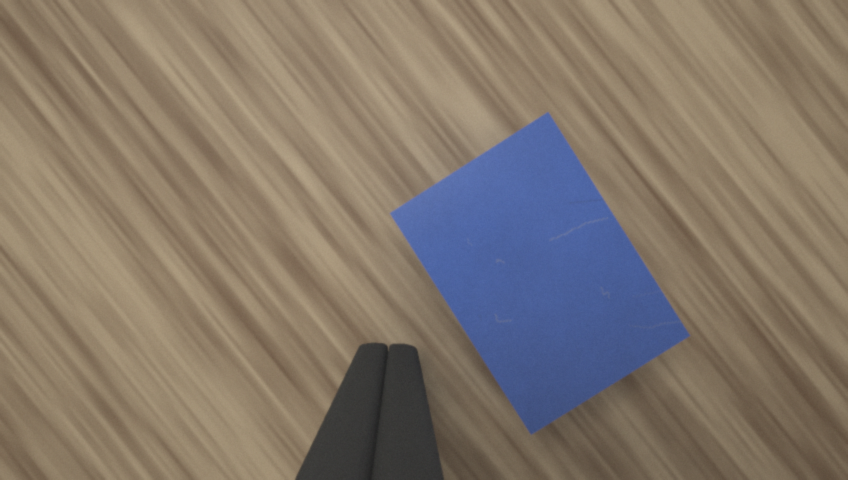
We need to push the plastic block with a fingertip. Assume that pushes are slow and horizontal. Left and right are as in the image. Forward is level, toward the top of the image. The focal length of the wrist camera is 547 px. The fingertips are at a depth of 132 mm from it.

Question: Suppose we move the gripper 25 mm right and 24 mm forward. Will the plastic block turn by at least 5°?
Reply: Yes

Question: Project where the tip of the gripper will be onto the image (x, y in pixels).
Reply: [491, 253]

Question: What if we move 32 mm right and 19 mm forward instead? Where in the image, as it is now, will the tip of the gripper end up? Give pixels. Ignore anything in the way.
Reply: [524, 273]
